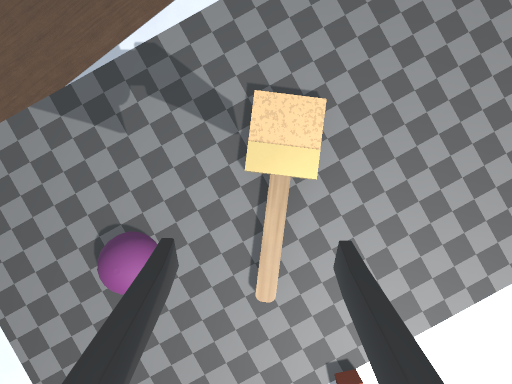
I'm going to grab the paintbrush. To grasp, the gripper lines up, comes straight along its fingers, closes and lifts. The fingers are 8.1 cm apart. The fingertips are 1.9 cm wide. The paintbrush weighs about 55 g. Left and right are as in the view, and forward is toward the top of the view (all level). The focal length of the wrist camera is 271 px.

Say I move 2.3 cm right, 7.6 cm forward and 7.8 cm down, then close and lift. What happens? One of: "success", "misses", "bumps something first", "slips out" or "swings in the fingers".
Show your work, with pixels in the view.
Open fingertips: [233, 134] and [336, 135]
Their height above the table: 3.5 cm
Way in: clear.
Between the pads: nothing. They close 2.1 cm short of it.
Answer: misses
